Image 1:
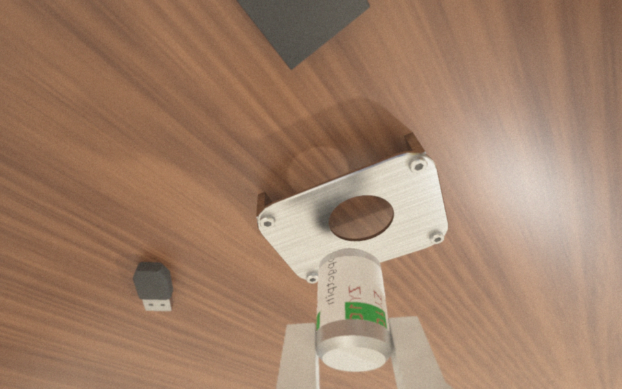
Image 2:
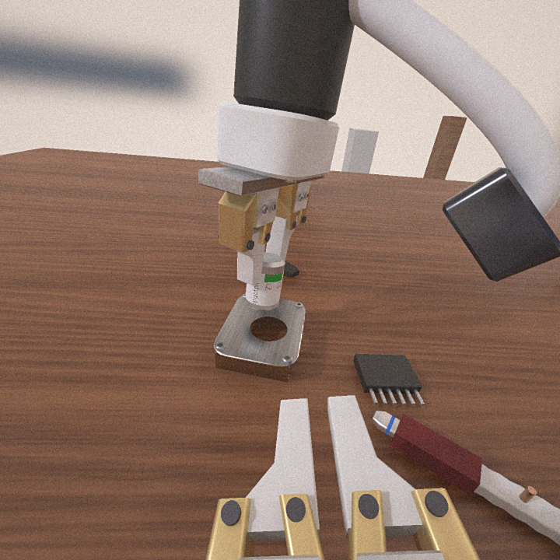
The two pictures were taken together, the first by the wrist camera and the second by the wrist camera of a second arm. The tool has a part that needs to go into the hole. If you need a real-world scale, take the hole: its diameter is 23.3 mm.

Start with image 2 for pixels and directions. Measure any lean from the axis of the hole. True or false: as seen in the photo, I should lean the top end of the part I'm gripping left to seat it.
True
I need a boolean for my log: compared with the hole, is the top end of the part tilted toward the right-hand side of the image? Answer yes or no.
yes
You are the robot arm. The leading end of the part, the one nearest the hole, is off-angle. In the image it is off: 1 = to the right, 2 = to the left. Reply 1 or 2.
2
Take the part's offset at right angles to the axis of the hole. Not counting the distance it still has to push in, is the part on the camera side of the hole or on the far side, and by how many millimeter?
On the far side, 10.2 mm.
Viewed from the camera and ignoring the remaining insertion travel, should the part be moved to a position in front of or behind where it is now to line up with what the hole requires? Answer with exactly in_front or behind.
in_front
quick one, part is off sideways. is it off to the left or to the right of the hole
to the left
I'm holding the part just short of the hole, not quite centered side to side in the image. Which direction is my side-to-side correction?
Rightward.
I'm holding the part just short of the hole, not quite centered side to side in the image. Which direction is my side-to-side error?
Leftward.
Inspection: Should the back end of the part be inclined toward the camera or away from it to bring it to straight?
The back end should be inclined 6.8° toward the camera.
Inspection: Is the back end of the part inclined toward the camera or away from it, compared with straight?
The back end is inclined 6.8° away from the camera.
